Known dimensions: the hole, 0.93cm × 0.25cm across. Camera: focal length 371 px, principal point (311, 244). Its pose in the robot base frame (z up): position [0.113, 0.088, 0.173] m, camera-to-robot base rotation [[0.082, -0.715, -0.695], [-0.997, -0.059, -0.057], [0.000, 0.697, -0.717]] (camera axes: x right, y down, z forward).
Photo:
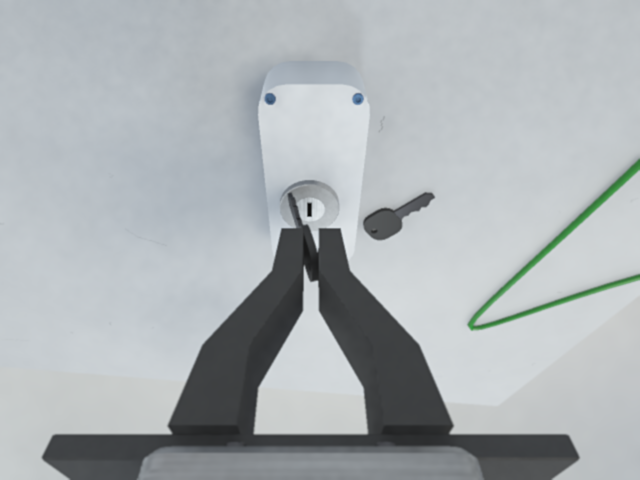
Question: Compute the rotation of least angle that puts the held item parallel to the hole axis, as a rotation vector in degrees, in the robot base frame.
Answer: [-16, 8, 0]

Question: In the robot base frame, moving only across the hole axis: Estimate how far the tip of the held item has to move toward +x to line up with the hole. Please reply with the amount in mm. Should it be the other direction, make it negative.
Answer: -10.5

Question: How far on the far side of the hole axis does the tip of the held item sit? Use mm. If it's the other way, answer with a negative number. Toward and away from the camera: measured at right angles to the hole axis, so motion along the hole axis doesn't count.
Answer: -10.8

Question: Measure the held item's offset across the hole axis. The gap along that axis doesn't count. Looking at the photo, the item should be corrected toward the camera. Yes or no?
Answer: No

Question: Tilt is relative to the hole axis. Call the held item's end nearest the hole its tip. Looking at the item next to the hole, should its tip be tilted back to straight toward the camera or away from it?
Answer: Its tip should be tilted back away from the camera.

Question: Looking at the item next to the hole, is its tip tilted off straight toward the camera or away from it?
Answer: Its tip is tilted off toward the camera.

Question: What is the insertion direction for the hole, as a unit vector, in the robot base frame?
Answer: [0.00, 0.00, -1.00]

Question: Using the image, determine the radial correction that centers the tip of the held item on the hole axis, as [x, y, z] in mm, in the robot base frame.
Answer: [-10.5, -10.1, 0.0]

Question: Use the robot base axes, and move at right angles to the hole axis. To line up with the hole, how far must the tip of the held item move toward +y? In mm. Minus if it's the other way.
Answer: -10.1

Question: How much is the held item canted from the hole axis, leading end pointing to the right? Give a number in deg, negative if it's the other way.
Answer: -16

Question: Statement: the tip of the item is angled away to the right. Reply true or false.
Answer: false

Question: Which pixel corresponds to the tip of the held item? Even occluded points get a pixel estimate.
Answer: (289, 194)

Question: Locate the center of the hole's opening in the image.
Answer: (309, 209)

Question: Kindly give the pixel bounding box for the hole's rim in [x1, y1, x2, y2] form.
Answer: [306, 202, 312, 217]

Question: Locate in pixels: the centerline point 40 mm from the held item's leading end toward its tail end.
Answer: (312, 264)

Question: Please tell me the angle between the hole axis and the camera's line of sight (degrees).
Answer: 39 deg

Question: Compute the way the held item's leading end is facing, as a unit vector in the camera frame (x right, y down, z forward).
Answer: [-0.26, -0.78, 0.57]

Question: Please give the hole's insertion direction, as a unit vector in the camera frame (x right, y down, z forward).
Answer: [0.00, -0.70, 0.72]

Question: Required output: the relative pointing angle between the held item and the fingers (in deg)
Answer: 19 deg

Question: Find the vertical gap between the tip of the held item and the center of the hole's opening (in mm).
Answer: 2.8 mm

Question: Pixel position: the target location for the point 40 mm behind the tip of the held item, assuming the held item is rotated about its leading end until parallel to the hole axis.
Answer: (285, 256)

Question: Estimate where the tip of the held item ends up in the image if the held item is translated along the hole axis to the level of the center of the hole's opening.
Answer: (289, 191)
